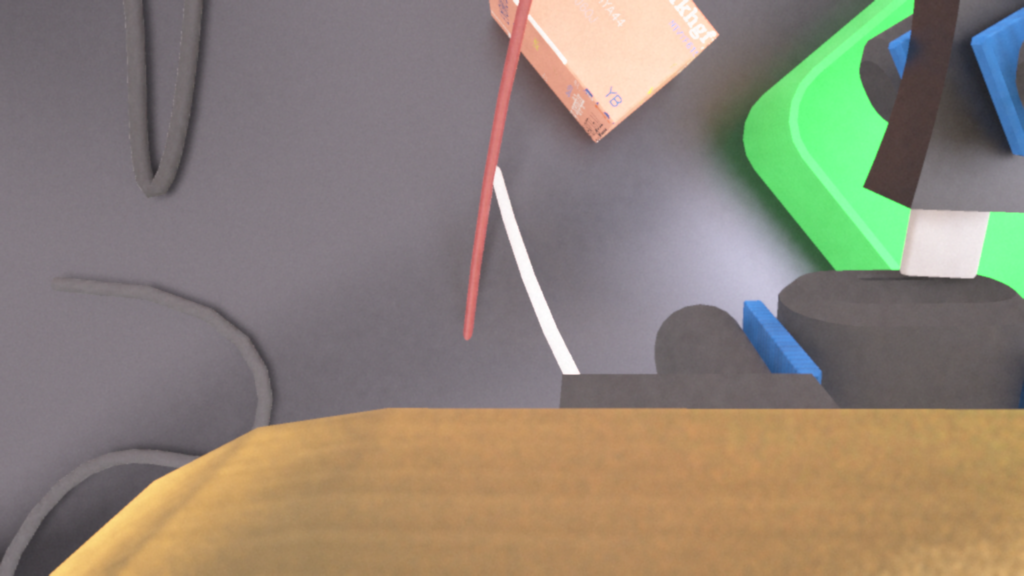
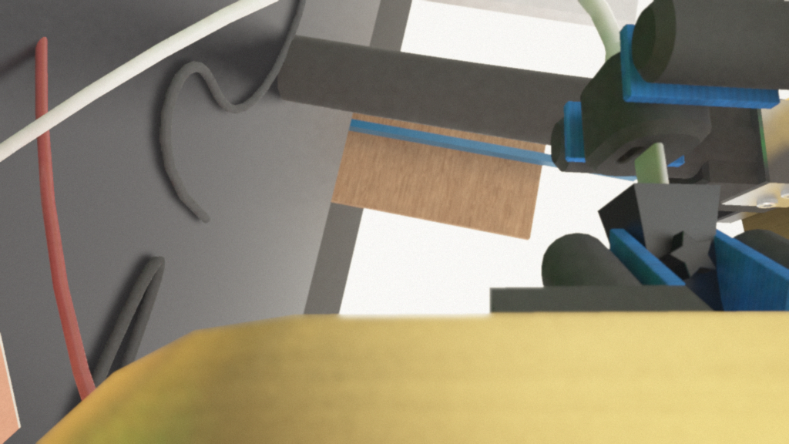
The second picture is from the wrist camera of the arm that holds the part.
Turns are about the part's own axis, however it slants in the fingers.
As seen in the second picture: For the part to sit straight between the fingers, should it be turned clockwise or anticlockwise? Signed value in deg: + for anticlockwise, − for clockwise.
+9
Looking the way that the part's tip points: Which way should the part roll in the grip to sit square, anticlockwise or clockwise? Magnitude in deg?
9° anticlockwise
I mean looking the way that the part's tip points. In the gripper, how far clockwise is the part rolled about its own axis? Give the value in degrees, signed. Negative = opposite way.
+9
